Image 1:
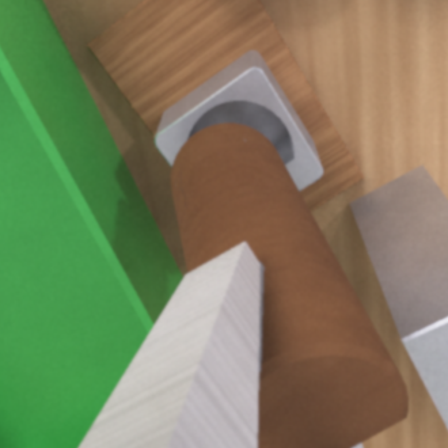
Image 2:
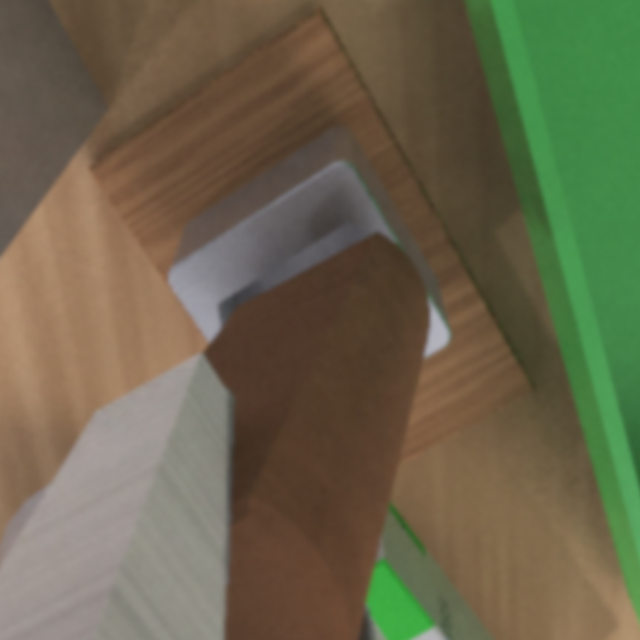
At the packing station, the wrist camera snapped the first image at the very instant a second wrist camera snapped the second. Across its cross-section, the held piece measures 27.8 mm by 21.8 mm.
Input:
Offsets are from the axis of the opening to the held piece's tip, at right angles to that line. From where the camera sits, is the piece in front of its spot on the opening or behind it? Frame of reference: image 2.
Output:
in front

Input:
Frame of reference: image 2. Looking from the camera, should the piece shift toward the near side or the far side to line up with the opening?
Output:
Far side

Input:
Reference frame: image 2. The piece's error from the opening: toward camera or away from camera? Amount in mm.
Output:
Toward camera, 2.0 mm.

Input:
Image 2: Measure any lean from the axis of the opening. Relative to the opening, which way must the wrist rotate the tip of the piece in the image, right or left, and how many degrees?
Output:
Left, 8 degrees

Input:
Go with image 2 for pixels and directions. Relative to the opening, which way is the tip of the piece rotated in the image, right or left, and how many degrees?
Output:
Right, 8 degrees

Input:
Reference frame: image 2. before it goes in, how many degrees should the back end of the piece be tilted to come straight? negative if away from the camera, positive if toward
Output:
-4°

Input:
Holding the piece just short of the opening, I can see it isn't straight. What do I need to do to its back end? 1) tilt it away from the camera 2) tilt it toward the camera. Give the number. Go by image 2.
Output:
1

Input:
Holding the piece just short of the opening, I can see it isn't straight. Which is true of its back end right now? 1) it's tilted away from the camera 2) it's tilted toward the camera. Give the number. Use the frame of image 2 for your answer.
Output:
2

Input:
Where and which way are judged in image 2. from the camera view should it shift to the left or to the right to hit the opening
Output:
to the left

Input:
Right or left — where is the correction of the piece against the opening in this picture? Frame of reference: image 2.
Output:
Left

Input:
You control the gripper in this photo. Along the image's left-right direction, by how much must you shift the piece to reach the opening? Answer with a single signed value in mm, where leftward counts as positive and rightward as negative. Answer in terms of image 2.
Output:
+3.4 mm

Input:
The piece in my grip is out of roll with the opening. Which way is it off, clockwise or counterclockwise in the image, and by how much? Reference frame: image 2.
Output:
Clockwise, by 2°.

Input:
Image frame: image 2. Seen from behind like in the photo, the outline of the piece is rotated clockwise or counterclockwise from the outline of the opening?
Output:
clockwise
